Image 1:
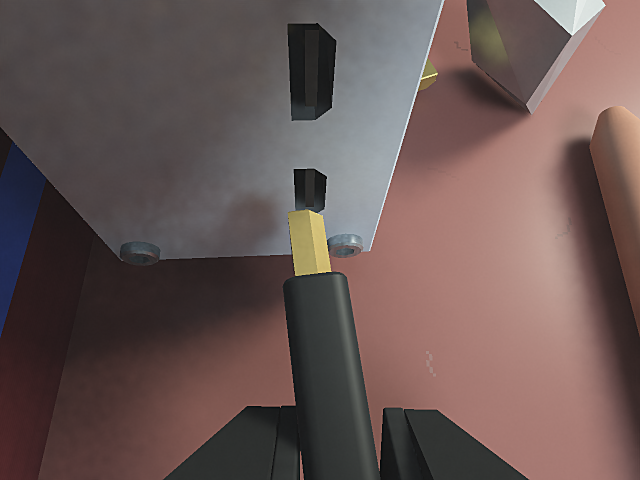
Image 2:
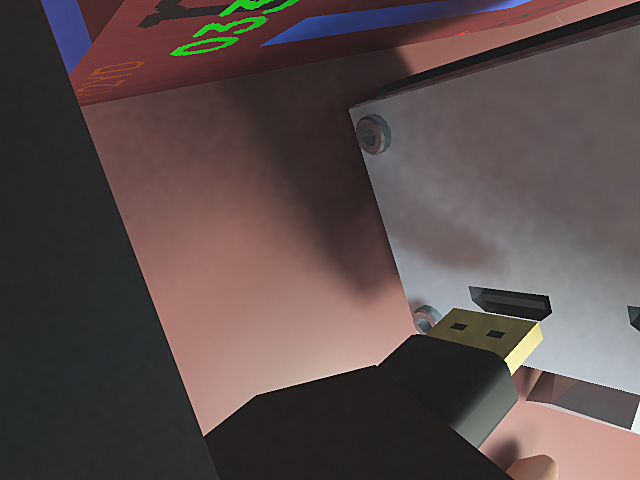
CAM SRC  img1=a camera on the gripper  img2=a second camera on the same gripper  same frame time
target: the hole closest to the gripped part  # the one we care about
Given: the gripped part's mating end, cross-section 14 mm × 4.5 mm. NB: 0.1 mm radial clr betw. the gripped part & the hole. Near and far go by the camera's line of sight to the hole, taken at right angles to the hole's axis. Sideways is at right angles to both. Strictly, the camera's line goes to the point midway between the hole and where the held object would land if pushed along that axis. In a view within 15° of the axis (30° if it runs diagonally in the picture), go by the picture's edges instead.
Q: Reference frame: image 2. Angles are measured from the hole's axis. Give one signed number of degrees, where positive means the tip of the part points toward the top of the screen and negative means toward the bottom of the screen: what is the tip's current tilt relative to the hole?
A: 3
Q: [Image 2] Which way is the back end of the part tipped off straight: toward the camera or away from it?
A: The back end is tipped away from the camera.
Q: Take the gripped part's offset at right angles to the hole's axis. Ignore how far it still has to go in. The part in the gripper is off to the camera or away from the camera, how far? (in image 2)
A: To the camera, 3.1 mm.
